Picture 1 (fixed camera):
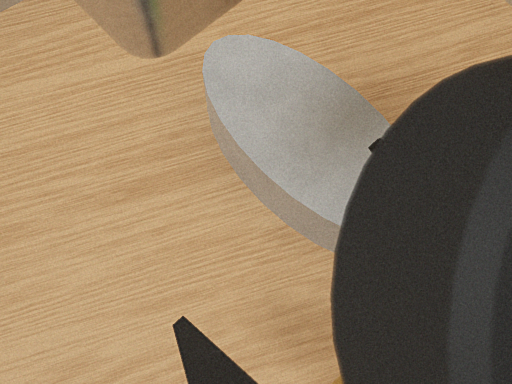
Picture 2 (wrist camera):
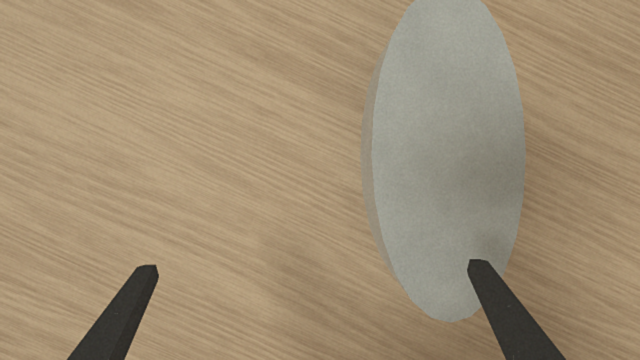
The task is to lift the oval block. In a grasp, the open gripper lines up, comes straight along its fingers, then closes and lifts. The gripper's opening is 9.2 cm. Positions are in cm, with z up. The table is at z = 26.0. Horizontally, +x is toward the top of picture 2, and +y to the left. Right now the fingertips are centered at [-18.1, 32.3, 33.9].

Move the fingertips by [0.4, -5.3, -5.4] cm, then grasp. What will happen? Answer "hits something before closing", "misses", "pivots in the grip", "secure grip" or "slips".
secure grip

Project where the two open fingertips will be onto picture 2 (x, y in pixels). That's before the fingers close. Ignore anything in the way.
[329, 228] and [541, 225]

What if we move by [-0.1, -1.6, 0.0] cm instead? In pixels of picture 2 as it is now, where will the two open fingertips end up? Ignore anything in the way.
[211, 271] and [520, 266]

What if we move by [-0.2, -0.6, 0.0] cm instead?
[177, 275] and [486, 270]
